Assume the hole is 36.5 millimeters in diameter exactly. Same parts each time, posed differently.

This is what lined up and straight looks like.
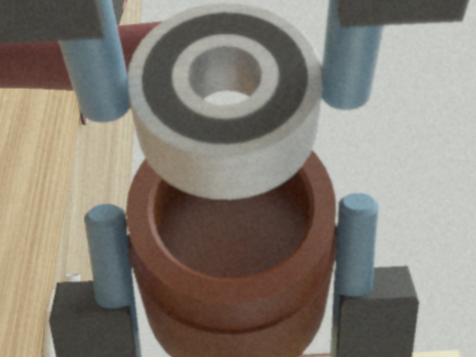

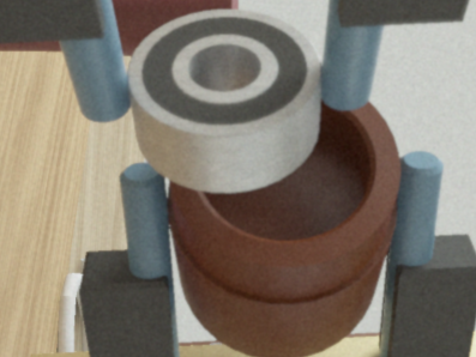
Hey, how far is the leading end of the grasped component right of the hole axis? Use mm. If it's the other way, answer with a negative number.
-11.5
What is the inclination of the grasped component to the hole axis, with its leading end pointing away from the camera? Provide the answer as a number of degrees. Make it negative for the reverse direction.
-11
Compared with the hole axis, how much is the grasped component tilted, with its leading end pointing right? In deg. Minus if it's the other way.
1
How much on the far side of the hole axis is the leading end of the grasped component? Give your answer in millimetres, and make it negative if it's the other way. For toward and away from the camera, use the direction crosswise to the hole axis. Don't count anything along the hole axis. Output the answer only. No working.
0.4
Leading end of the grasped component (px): (227, 122)
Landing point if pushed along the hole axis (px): (229, 157)

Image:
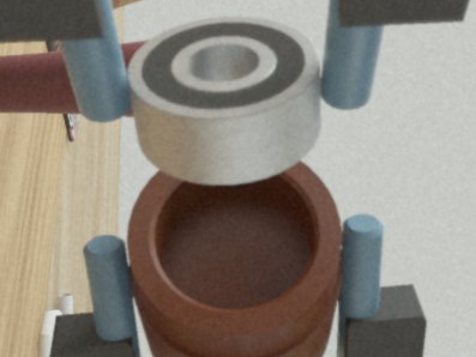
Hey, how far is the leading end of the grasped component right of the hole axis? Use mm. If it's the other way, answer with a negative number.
-0.1
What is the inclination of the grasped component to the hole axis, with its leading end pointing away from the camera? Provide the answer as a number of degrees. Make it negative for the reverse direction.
-20
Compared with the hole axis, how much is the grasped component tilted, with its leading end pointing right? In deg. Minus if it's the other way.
2
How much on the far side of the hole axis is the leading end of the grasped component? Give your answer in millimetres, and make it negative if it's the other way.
5.4
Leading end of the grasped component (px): (229, 125)
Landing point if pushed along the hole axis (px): (233, 209)

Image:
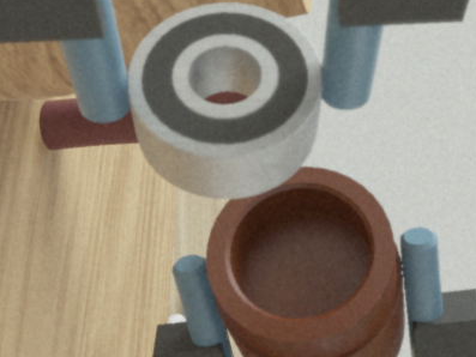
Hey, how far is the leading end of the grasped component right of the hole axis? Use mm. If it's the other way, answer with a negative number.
-6.3
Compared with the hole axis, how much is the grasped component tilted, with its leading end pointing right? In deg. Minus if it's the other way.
-9
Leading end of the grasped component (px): (227, 119)
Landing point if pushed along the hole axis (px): (273, 250)

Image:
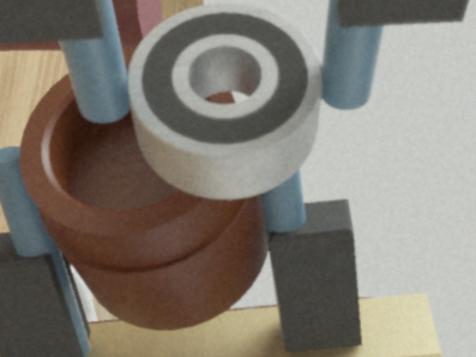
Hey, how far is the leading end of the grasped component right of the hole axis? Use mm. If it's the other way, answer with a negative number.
20.1
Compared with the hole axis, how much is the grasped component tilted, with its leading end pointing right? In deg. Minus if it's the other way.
-6
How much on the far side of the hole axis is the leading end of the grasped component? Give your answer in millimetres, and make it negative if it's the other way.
-14.2
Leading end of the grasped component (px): (227, 119)
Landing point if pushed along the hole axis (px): (236, 153)
